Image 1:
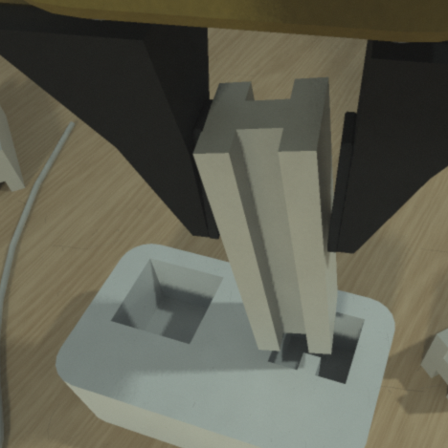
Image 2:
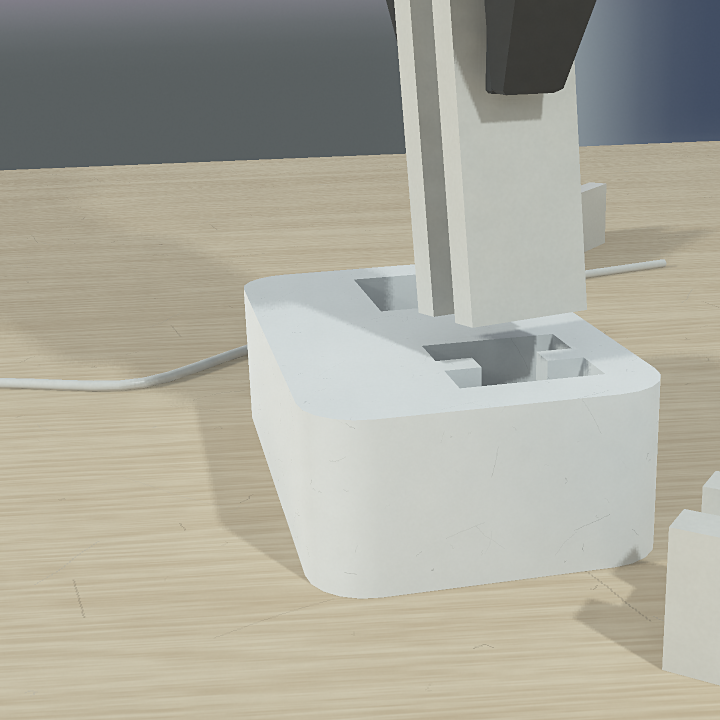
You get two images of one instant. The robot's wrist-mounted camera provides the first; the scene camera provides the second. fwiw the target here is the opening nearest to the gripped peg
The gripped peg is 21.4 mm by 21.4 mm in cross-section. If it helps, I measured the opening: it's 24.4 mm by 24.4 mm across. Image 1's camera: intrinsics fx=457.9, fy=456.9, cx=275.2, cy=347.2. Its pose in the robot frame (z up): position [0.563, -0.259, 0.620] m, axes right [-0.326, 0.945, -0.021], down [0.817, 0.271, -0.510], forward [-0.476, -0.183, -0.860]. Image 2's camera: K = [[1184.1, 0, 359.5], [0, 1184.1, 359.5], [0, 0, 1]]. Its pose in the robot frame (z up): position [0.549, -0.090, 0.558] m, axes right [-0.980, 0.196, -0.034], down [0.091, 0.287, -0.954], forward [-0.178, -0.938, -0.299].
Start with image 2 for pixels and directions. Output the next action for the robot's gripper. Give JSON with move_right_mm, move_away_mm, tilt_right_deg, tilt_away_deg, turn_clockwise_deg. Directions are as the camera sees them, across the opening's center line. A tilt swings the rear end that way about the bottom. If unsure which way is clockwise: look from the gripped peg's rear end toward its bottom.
{"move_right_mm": 1.6, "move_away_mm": -6.2, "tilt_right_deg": 4, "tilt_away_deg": -6, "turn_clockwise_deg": 10}

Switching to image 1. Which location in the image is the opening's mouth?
(317, 339)

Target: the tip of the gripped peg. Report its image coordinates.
(299, 321)

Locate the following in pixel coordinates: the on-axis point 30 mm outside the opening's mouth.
(324, 278)

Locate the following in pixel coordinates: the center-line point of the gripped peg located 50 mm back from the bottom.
(276, 188)

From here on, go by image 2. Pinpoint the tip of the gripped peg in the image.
(500, 311)

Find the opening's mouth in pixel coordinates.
(509, 359)

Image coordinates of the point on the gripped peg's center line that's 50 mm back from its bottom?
(480, 12)

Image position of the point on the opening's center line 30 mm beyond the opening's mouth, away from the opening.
(510, 182)

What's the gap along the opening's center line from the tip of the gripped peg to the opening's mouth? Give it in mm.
6.8 mm

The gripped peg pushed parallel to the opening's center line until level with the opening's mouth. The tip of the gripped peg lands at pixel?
(500, 348)

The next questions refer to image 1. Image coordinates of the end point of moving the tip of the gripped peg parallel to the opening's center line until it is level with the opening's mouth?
(298, 333)
